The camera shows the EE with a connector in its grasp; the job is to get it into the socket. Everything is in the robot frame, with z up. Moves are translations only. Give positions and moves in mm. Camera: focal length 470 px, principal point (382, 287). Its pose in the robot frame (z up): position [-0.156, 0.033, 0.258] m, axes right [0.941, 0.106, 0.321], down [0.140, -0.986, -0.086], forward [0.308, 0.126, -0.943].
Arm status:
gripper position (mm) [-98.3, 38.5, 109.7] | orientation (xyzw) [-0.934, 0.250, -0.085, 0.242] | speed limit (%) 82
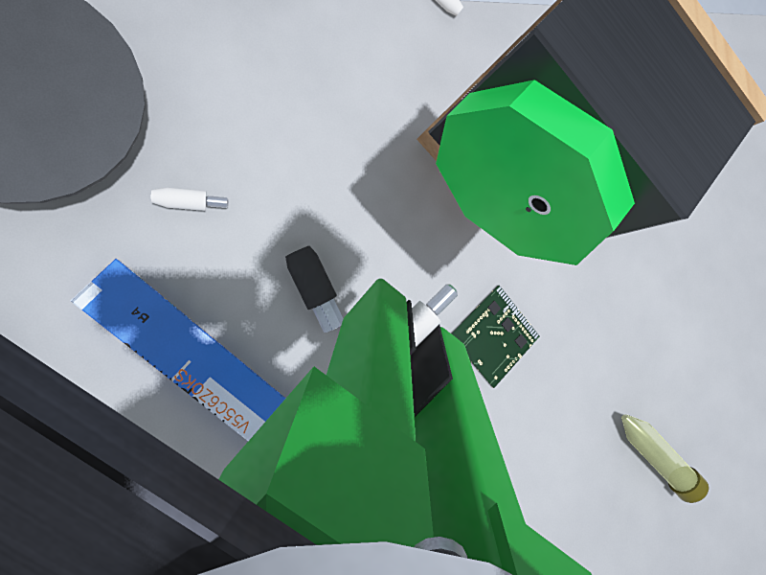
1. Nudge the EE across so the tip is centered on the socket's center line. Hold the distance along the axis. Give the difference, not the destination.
[0.3, -0.3, 10.8]
